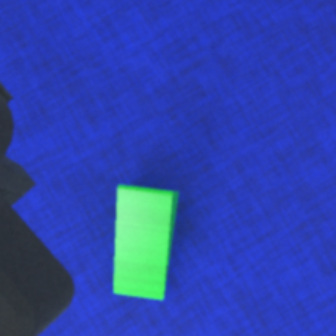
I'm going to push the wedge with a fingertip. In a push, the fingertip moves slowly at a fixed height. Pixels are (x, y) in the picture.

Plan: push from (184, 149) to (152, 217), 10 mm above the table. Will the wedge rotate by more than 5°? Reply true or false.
false
